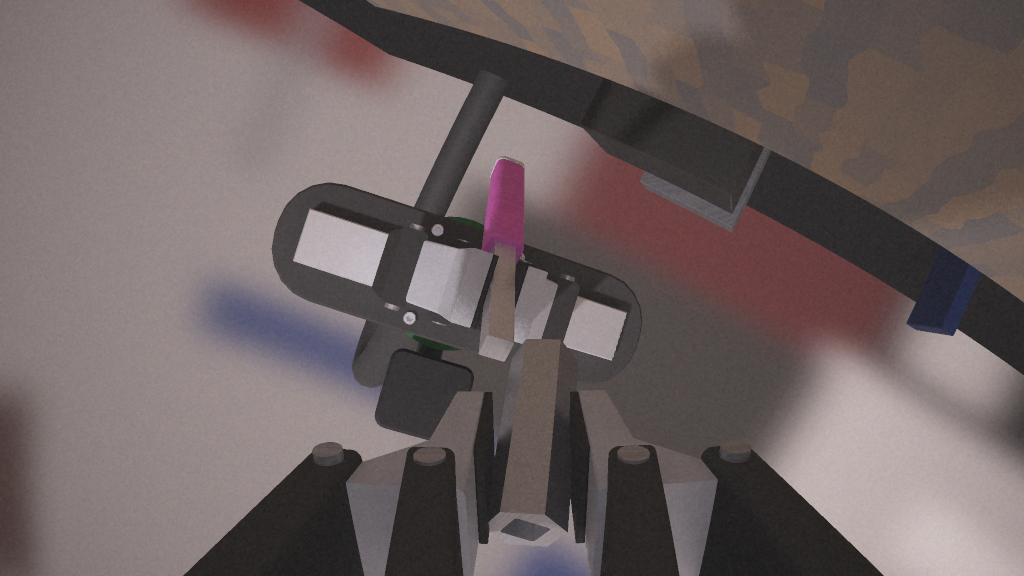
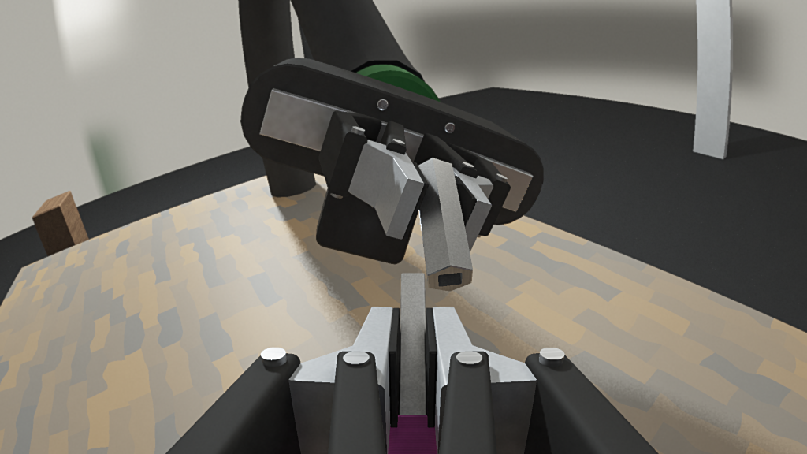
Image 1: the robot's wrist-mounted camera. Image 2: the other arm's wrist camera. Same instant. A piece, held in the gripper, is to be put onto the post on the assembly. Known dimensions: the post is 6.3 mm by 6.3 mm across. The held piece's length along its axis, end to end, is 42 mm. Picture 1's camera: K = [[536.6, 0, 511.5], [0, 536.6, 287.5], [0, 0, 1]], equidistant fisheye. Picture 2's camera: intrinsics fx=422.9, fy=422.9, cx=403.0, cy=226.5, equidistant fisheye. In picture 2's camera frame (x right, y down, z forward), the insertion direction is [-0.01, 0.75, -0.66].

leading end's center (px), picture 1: [544, 359]
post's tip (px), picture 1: [496, 348]
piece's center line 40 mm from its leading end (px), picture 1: [525, 521]
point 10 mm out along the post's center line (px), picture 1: [494, 381]
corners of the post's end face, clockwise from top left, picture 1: [487, 334], [514, 342], [504, 362], [478, 354]
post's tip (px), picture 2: [412, 279]
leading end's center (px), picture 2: [450, 279]
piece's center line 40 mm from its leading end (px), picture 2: [434, 177]
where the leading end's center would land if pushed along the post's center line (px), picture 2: [450, 285]
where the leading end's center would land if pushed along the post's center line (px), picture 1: [544, 353]
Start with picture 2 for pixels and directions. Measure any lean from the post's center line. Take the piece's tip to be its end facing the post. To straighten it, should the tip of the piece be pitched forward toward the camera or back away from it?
The tip should be pitched forward toward the camera.
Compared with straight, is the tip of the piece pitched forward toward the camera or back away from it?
The tip is pitched back away from the camera.
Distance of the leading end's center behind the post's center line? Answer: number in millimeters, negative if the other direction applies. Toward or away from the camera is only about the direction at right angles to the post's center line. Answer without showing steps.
3.3
